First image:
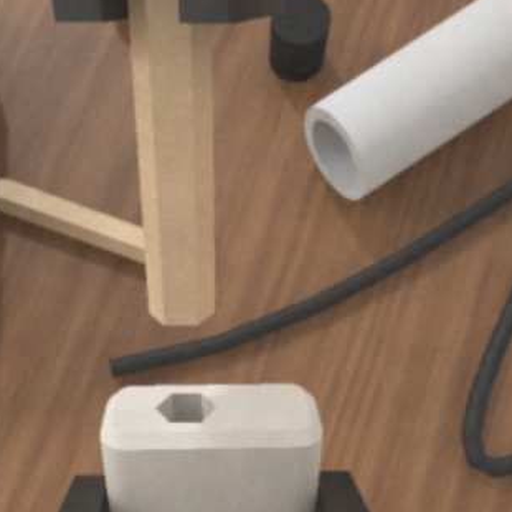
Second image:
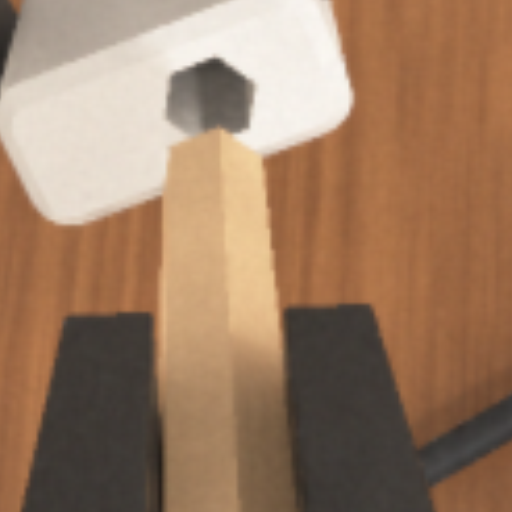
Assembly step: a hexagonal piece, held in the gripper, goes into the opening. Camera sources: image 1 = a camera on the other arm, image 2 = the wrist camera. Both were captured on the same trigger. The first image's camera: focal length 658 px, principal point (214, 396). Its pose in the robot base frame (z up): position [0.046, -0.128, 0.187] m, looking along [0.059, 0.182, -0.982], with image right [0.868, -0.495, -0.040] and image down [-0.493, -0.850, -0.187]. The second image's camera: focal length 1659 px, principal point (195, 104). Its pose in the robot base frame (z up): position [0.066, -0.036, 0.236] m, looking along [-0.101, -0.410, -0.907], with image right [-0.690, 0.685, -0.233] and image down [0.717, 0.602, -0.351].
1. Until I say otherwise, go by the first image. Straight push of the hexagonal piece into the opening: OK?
Yes. It's lined up and straight, so guide it straight in.
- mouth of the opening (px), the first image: (186, 407)
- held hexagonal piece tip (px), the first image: (182, 312)
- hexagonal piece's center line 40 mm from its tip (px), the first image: (170, 13)
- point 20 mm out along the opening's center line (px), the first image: (181, 298)
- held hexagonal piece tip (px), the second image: (212, 175)
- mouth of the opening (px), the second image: (209, 101)
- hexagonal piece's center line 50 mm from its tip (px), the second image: (224, 501)
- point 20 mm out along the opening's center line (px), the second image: (213, 186)
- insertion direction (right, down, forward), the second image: [-0.01, -0.40, 0.92]
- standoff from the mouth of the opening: 17.7 mm
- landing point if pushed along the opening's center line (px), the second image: (209, 100)
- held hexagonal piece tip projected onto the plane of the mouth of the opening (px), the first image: (186, 407)
